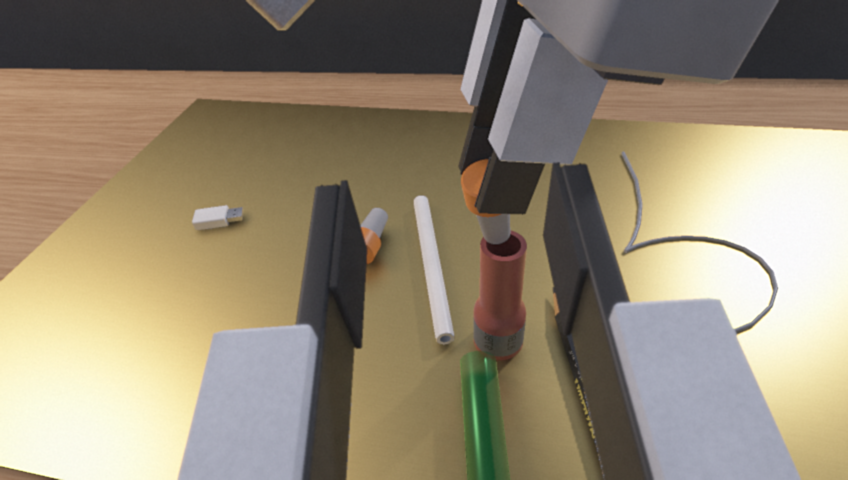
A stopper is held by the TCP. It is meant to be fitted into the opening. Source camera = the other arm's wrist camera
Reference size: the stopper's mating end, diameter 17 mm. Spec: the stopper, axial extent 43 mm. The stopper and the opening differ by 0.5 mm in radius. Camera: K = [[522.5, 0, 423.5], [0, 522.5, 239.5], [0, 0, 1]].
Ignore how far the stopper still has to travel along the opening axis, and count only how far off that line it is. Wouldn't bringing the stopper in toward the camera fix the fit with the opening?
Yes

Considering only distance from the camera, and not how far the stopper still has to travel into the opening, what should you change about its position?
Move it closer to the camera

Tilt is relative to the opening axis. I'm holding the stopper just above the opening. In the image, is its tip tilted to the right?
Yes

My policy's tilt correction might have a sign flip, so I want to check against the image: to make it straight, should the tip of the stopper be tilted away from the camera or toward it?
The tip should be tilted toward the camera.

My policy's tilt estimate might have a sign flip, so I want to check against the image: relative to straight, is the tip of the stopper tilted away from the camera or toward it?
The tip is tilted away from the camera.

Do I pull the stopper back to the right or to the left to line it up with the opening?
right

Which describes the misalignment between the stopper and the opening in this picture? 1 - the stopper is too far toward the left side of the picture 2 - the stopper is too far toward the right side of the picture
1

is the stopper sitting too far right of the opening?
no
